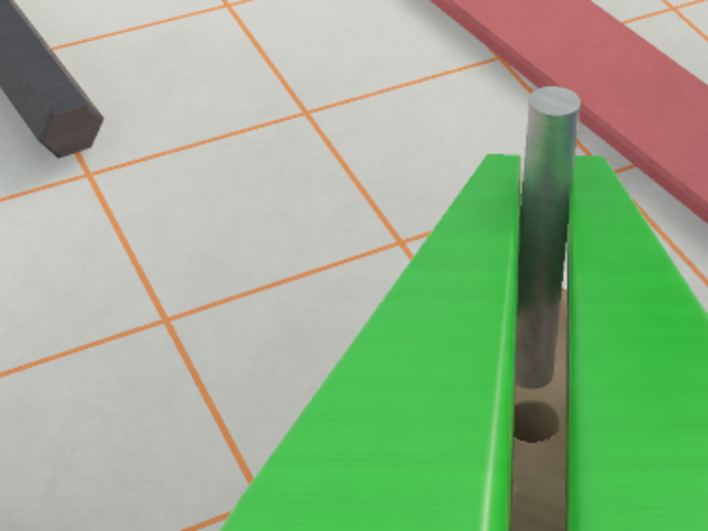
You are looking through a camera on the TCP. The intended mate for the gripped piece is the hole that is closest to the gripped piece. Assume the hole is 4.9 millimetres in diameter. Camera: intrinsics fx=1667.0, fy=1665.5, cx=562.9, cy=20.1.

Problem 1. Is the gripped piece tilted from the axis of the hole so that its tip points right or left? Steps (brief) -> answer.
Tip at [530, 372]
20 mm back along its center line: [546, 194]
If it were straight, that would be at [539, 200]
The difference has a component of 6.7 px right
At about 11.99 px/mm, that's 6.7 / 11.99 = 0.6 mm
Its top leans asin(0.6 / 20) = 2° that way, so its tip points left
Final answer: left
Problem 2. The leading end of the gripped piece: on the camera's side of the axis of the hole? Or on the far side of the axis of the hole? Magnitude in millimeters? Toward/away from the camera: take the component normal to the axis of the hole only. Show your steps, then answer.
Tip at [530, 372], hole at [532, 420]
Gap along the axis ≈ 4.7 mm
Pushed straight in, it lands at [528, 409]
Its miss has a component of 10.9 px away from the camera
Scale that way ≈ 8.22 px/mm
Offset = 10.9 / 8.22 = 1.3 mm
Final answer: 1.3 mm to the far side
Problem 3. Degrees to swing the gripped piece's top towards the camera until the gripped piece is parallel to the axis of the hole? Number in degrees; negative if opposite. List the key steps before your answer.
Tip at [530, 372]
20 mm back along its center line: [546, 194]
If it were straight, that would be at [539, 200]
The difference has a component of 6.3 px away from the camera
At about 7.66 px/mm, that's 6.3 / 7.66 = 0.8 mm
Its top leans asin(0.8 / 20) = 2° that way, so its tip points towards the camera
Final answer: +2
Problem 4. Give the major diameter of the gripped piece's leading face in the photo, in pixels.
46
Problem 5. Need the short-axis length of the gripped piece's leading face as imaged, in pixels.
32
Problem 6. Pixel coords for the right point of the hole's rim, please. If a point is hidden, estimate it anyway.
[559, 422]
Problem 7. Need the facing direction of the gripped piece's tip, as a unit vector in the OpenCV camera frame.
[-0.08, 0.85, 0.51]
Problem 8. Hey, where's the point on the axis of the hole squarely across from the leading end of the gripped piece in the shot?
[534, 383]
